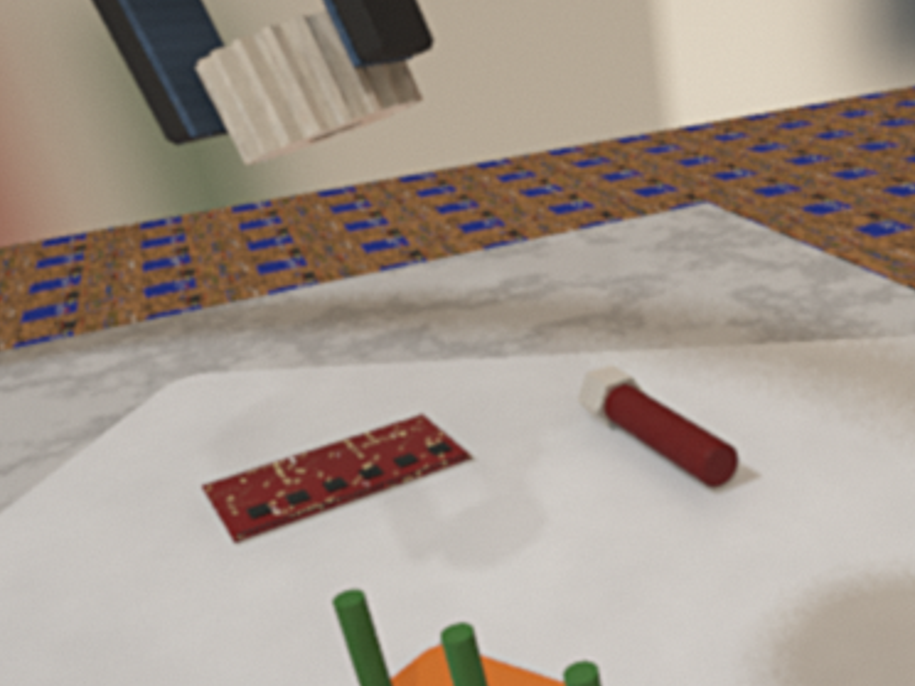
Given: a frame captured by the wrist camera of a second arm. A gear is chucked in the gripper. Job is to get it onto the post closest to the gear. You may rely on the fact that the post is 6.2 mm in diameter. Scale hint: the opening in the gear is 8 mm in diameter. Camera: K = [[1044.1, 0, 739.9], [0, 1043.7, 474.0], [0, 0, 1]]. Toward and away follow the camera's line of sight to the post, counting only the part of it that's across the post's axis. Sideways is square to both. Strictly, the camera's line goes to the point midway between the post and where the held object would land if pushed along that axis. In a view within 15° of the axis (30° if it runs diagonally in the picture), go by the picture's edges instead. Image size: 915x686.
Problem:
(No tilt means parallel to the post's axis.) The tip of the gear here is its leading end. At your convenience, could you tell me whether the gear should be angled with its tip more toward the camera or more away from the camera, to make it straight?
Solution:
Away

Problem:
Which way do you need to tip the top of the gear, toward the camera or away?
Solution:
toward

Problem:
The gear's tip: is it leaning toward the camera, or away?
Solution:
toward

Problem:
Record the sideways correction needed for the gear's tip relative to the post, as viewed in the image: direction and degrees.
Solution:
Left, 12°

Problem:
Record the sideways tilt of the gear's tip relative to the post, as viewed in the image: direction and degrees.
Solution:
Right, 12°

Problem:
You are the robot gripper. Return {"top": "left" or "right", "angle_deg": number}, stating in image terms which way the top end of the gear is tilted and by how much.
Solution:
{"top": "left", "angle_deg": 12}

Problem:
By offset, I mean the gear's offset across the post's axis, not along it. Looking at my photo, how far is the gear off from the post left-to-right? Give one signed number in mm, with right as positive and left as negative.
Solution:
+1.2 mm

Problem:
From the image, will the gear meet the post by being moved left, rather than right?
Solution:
Yes

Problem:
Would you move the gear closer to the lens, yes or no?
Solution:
No
